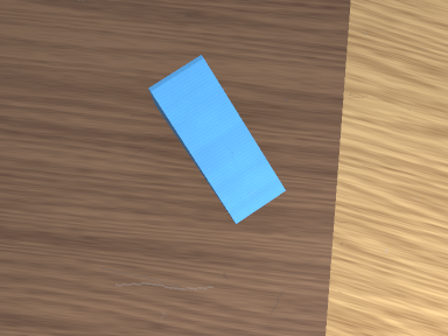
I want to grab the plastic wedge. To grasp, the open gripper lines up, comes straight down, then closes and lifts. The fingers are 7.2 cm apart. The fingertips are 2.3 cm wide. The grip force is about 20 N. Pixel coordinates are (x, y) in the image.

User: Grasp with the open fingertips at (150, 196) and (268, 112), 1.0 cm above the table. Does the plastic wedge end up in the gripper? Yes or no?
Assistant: Yes
